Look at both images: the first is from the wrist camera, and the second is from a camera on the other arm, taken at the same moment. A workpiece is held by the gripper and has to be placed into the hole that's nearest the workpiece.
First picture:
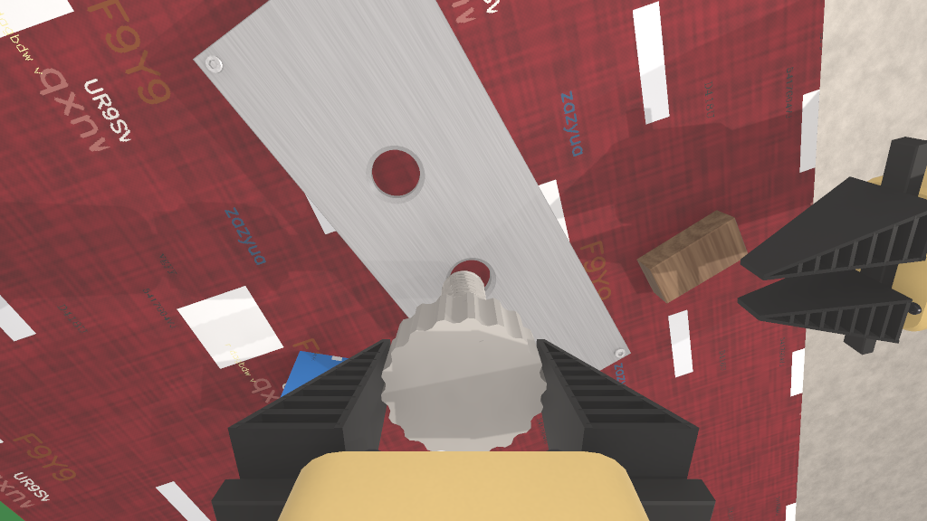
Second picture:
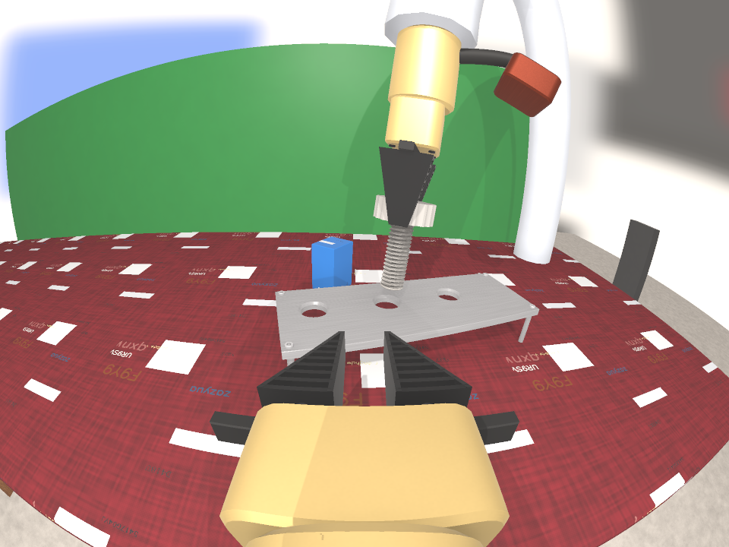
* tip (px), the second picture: (391, 286)

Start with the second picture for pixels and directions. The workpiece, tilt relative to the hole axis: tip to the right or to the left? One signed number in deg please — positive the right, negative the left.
-4

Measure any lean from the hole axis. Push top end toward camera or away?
toward
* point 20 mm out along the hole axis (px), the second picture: (389, 279)

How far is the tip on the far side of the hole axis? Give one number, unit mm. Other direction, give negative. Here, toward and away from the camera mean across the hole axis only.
4.8

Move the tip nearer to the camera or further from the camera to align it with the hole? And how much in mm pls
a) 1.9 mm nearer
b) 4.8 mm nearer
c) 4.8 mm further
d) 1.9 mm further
b
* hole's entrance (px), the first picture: (471, 281)
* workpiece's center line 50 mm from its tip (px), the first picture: (463, 349)
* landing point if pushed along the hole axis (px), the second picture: (390, 299)
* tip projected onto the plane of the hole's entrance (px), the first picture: (460, 278)
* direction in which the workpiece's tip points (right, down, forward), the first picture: [0.00, -0.34, 0.94]
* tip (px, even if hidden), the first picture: (463, 289)
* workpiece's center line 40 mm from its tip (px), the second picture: (399, 240)
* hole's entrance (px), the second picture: (387, 301)
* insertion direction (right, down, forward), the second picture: [-0.05, 0.92, 0.40]
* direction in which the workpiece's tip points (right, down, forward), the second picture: [-0.14, 0.94, 0.30]

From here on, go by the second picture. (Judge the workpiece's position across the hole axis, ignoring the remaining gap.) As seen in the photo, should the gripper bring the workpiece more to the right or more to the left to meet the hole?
It should bring it more to the left.

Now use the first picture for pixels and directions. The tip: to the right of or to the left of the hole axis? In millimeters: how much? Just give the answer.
left, 4.5 mm

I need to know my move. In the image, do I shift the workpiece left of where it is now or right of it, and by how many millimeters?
Right of it, 4.5 mm
